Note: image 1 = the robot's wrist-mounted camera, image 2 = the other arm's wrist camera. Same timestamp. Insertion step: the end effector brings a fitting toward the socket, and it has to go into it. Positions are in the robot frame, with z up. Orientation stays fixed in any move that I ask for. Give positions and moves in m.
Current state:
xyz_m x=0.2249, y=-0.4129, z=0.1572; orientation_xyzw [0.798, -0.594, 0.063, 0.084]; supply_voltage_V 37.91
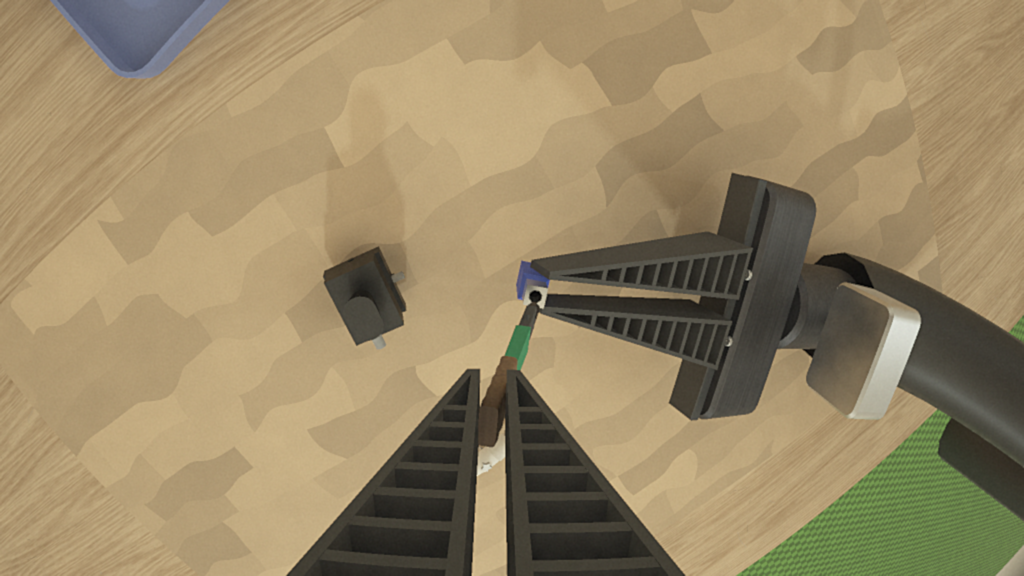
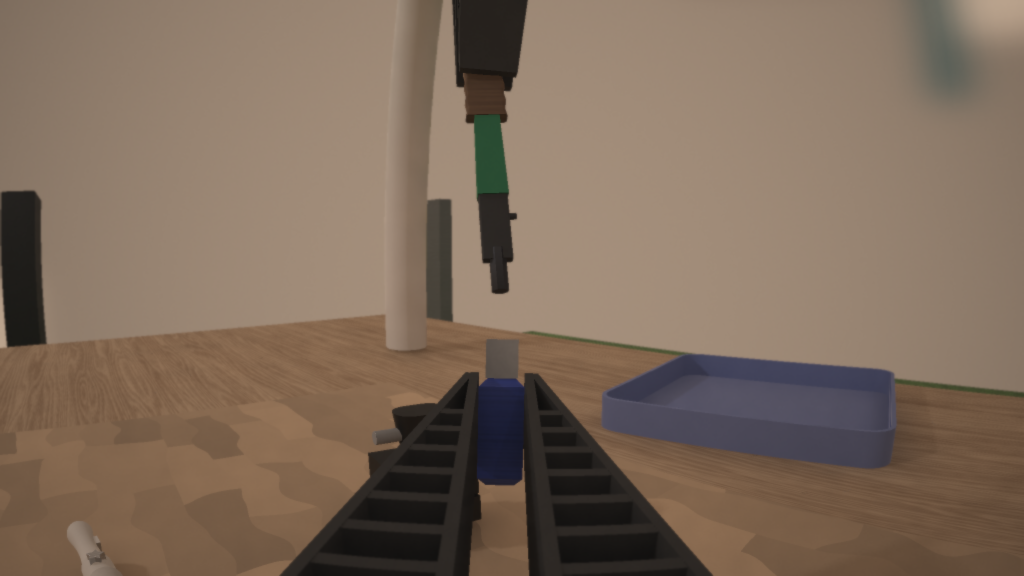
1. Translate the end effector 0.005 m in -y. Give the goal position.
x=0.2249, y=-0.4179, z=0.1572
